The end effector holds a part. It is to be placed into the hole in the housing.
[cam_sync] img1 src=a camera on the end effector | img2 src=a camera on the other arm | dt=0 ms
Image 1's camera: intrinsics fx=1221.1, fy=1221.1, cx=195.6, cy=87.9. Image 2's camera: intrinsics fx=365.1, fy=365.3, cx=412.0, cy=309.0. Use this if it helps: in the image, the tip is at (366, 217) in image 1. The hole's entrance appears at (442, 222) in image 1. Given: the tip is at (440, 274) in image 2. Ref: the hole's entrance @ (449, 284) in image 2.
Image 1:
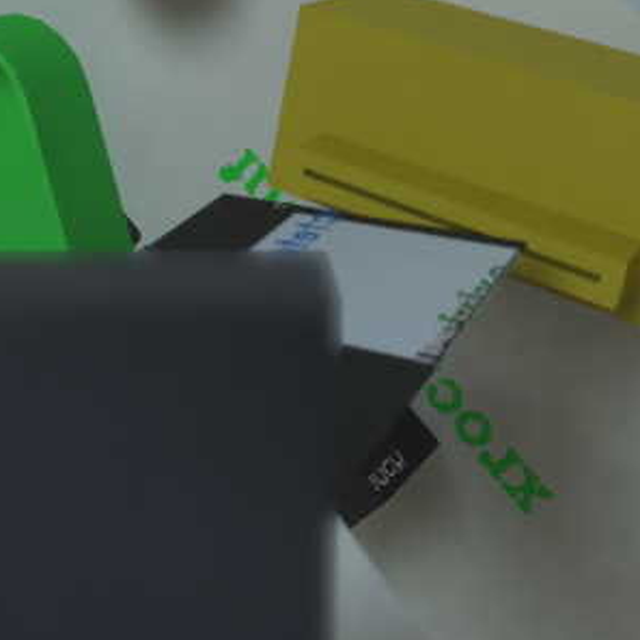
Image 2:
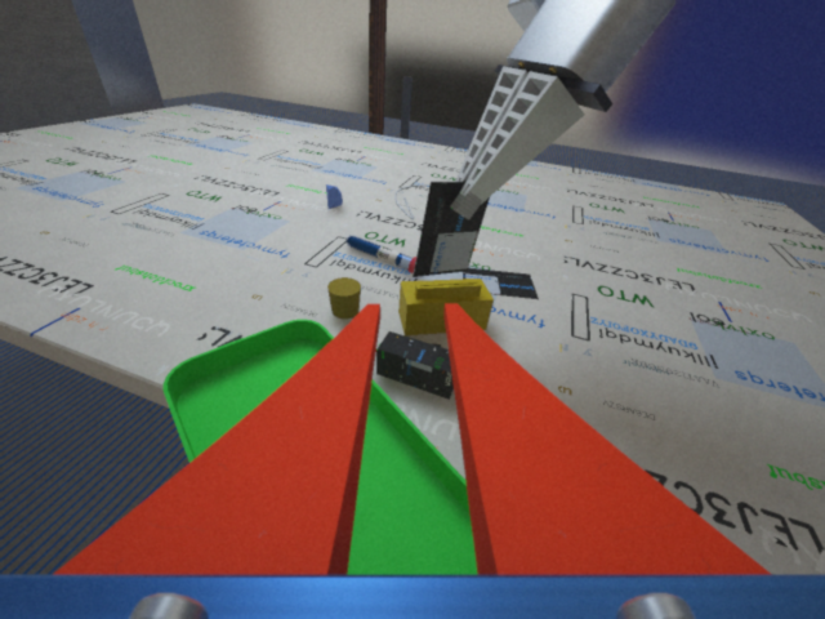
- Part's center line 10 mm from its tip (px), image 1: (341, 240)
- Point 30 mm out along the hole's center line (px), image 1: (368, 273)
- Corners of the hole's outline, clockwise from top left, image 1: (309, 169), (595, 273), (593, 281), (307, 176)
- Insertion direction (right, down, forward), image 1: [0.54, -0.17, 0.82]
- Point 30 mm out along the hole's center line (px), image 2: (453, 255)
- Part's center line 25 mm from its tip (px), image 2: (446, 250)
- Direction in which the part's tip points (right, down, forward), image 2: [-0.15, 0.74, 0.66]
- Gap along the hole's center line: 11 mm
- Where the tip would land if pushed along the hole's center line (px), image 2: (439, 284)
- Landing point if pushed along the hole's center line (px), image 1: (393, 201)
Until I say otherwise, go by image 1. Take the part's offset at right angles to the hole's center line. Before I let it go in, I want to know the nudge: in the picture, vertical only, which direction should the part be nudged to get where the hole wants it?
Down
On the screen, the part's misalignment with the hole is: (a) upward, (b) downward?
(a) upward
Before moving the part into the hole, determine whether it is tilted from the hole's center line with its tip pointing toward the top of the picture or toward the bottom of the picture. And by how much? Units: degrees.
Up, 6 deg
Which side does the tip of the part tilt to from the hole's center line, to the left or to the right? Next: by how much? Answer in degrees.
Left, 2 deg
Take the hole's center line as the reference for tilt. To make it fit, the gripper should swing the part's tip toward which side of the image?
Right
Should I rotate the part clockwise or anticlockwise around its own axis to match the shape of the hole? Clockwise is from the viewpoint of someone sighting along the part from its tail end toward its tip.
Clockwise
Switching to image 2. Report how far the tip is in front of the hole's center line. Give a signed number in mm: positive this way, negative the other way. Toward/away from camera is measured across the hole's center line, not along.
3
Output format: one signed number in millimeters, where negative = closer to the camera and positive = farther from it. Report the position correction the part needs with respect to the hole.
3
